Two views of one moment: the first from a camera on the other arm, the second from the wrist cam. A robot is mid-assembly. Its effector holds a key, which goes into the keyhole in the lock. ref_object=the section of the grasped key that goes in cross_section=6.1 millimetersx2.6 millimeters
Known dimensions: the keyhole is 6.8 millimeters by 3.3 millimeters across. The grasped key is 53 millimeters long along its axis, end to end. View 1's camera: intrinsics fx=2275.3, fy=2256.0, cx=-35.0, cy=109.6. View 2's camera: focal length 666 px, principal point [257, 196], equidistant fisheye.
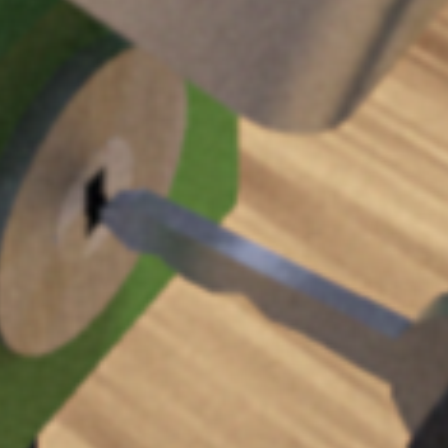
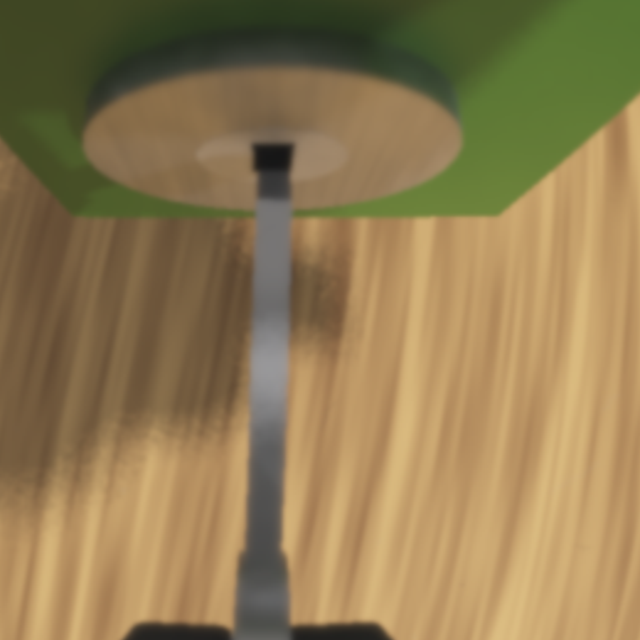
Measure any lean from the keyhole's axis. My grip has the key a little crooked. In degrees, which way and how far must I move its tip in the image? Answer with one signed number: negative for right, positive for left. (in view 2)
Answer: 2°
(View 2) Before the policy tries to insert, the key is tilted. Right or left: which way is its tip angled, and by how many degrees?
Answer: Right, 2 degrees
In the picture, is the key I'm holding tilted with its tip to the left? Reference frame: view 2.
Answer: No
